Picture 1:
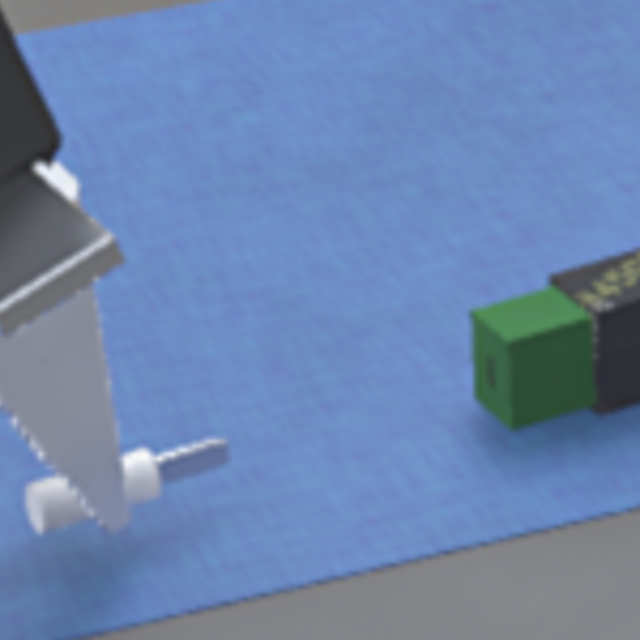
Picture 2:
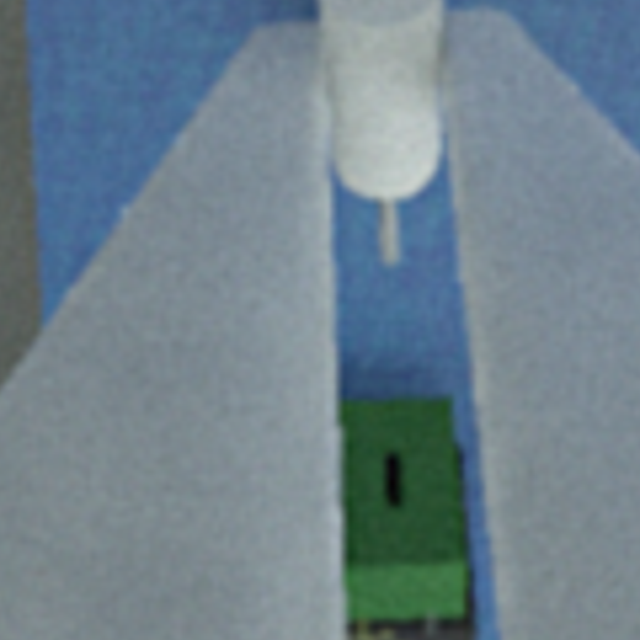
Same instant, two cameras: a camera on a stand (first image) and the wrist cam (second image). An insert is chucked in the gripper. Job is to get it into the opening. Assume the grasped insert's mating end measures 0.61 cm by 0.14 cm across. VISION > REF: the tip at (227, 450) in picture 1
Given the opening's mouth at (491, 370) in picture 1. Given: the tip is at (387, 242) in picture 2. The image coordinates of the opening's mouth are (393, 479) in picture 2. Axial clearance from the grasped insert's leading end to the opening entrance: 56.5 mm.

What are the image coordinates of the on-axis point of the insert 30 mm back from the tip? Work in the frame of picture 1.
(79, 495)
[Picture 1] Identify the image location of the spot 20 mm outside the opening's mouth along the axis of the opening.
(400, 398)
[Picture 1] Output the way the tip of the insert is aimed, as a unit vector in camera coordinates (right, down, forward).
[0.87, -0.24, 0.43]
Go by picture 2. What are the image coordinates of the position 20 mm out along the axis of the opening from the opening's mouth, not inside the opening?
(391, 409)
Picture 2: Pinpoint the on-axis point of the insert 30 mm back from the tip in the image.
(381, 47)
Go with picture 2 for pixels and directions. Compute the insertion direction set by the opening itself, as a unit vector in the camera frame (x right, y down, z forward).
[0.06, 0.60, 0.80]
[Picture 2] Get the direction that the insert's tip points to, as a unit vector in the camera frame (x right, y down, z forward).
[0.06, 0.60, 0.80]
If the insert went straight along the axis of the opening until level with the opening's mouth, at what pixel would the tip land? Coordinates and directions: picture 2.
(393, 481)
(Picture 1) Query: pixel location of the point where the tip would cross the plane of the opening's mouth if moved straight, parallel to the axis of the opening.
(490, 370)
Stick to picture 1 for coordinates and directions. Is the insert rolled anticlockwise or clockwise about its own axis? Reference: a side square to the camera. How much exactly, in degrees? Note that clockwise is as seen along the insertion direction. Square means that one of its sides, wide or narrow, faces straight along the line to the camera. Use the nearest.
Unclear from this view: probably between 59.0 degrees clockwise and 2.0 degrees anticlockwise. A closer look or another angle would help.
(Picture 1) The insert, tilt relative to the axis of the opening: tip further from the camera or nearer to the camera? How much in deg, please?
Further, 0.1 degrees
